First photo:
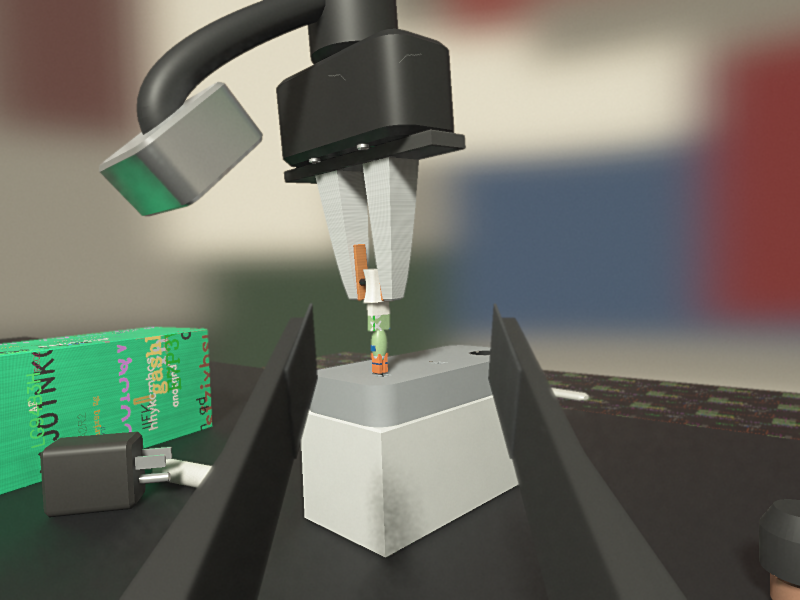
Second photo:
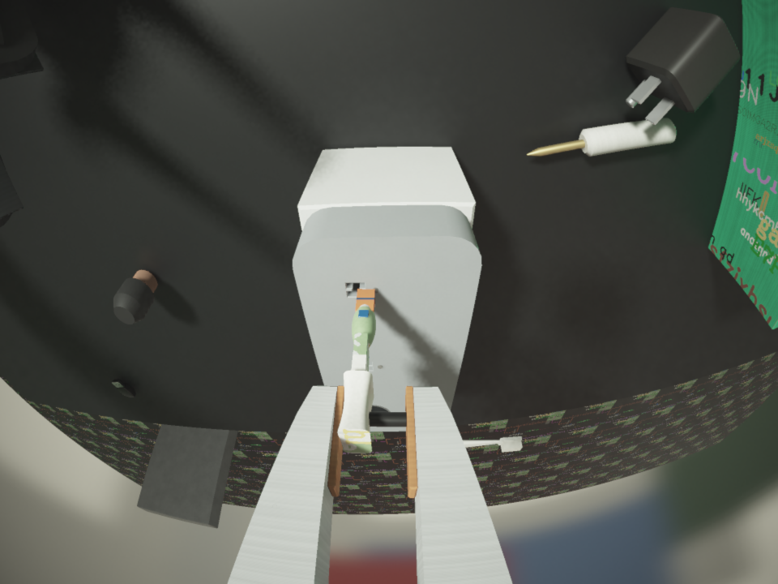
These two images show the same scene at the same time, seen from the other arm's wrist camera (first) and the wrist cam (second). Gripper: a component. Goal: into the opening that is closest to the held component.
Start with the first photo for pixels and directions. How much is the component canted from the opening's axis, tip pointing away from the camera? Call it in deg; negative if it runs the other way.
0

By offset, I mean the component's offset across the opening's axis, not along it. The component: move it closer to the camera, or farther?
Closer

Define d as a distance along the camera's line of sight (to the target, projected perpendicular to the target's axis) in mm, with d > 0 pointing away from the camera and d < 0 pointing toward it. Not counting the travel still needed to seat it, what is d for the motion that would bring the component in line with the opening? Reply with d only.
-3.1

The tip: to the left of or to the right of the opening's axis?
Left

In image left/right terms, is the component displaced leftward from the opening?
Yes

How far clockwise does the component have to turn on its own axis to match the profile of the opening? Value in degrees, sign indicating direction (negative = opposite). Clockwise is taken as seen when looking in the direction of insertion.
-1

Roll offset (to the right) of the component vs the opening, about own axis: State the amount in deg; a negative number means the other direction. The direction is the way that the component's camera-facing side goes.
-1
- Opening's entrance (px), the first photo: (382, 375)
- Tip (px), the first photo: (379, 372)
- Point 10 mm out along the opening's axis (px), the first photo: (382, 353)
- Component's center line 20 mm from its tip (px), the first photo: (379, 329)
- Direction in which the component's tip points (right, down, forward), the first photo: [0.02, 1.00, 0.06]
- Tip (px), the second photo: (366, 294)
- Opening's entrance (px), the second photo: (356, 290)
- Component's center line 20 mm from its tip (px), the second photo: (362, 346)
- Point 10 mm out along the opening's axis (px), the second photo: (353, 313)
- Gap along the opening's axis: 0.9 mm
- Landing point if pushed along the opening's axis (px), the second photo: (366, 292)
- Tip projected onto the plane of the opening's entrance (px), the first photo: (380, 374)
